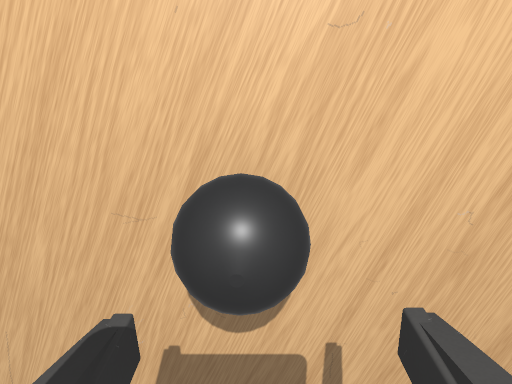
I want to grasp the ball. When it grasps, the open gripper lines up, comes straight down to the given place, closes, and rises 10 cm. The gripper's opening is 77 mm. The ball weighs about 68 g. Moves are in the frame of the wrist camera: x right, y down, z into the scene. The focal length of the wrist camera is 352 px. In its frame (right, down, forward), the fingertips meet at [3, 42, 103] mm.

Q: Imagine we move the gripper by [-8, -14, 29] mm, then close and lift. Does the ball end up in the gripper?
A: No
